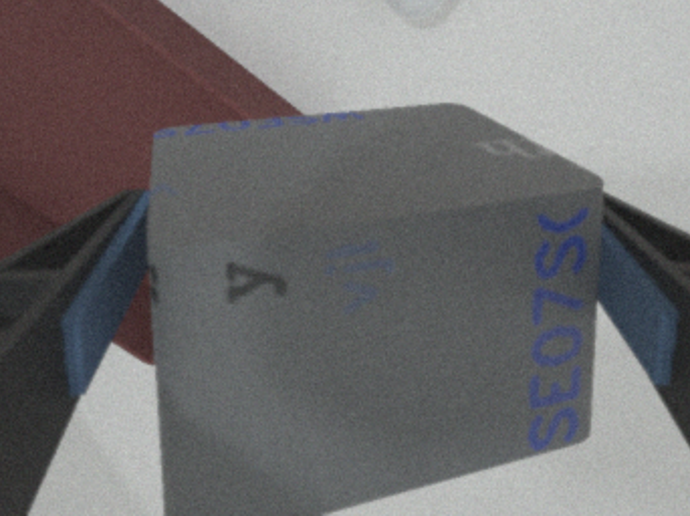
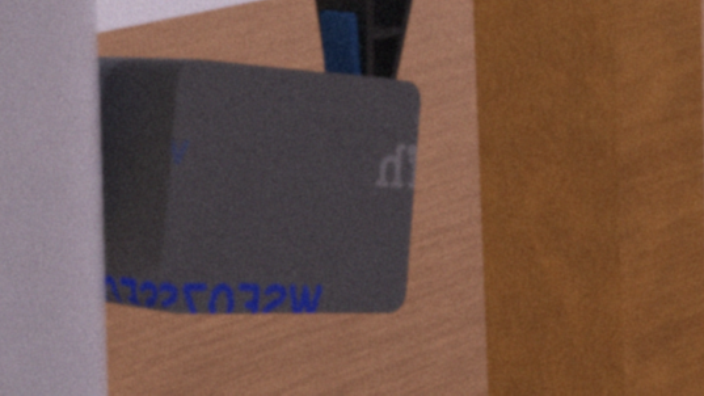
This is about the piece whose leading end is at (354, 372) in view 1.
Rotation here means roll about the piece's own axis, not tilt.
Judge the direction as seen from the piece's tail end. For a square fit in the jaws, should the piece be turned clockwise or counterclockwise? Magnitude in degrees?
Clockwise, 15 degrees
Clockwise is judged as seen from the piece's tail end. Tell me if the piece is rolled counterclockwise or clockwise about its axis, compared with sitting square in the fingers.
Counterclockwise
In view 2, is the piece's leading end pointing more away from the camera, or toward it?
Toward
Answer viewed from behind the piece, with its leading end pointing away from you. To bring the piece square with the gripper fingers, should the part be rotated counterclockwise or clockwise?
Clockwise
